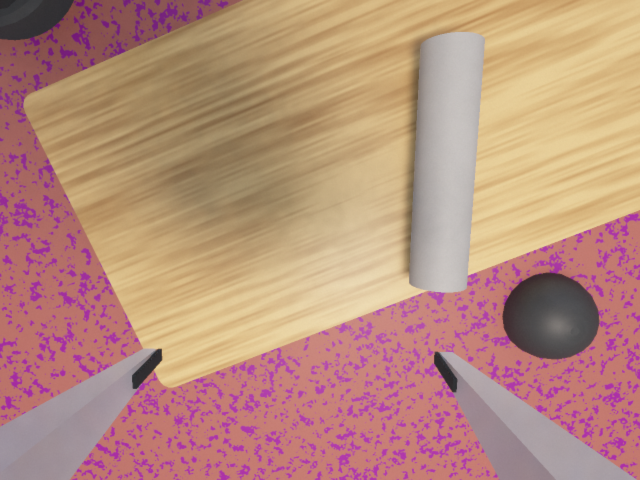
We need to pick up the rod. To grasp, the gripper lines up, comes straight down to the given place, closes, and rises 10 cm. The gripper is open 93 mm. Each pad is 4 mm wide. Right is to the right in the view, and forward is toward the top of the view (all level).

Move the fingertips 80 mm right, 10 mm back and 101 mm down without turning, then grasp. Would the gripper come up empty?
Yes

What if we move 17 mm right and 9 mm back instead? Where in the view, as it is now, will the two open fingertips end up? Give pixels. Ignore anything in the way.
(213, 379) and (482, 382)

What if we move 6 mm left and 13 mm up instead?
(124, 373) and (426, 376)

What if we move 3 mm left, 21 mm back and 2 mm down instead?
(161, 407) and (421, 409)

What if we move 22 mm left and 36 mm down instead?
(146, 316) and (357, 319)

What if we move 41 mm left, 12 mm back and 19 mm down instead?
(82, 361) and (315, 363)

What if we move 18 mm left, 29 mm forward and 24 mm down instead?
(138, 257) and (374, 260)

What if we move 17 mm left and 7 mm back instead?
(114, 374) and (383, 377)

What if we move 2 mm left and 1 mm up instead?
(155, 354) and (428, 357)
